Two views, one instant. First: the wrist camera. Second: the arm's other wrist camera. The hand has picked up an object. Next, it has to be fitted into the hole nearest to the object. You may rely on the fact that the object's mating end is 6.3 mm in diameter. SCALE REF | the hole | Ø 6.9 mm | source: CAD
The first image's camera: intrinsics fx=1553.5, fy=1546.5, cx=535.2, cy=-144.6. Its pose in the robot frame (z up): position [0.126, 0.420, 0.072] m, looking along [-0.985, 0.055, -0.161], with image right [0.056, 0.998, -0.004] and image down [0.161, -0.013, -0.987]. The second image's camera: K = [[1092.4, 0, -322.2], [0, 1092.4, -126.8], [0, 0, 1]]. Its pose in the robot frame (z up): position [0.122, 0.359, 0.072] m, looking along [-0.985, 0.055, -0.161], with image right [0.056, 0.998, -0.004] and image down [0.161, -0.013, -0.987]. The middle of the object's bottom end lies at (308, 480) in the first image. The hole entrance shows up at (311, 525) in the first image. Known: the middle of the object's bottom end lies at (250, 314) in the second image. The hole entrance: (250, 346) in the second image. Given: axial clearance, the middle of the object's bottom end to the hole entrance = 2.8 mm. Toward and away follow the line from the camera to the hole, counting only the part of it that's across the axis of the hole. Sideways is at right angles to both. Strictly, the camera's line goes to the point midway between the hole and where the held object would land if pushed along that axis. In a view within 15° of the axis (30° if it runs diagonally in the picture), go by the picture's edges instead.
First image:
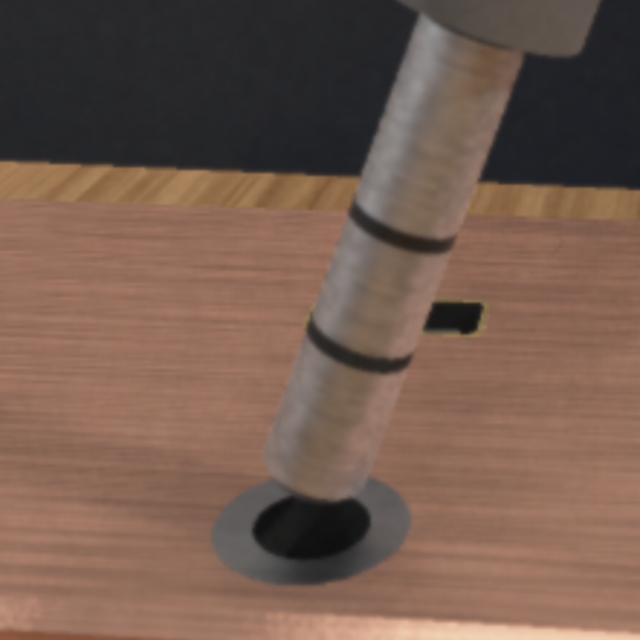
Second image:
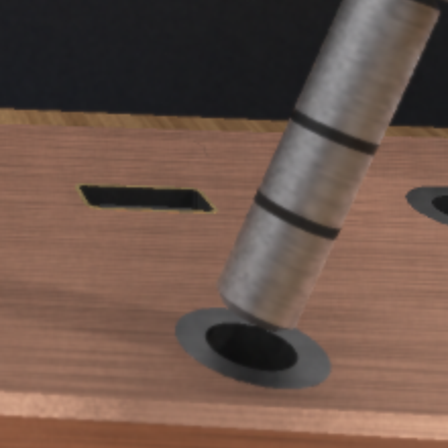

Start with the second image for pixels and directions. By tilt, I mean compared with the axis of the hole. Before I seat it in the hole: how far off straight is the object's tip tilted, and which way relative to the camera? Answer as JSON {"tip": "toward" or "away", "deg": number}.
{"tip": "toward", "deg": 12}
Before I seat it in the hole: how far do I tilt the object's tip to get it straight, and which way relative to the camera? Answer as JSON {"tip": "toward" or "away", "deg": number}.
{"tip": "away", "deg": 12}
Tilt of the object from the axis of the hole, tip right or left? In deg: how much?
Left, 16°
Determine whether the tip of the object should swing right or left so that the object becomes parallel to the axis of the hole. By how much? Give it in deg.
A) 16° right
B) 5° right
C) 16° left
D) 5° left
A
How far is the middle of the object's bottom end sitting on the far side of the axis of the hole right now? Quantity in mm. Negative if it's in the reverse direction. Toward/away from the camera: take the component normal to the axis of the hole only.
0.1
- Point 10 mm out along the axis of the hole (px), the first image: (307, 367)
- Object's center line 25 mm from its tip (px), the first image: (450, 92)
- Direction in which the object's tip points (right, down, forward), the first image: [-0.34, 0.93, 0.12]
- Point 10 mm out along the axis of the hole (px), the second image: (260, 235)
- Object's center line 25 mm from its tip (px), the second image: (374, 40)
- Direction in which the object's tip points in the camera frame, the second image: [-0.34, 0.93, 0.12]
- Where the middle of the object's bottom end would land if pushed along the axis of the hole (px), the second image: (247, 345)
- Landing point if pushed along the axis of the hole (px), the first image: (309, 523)
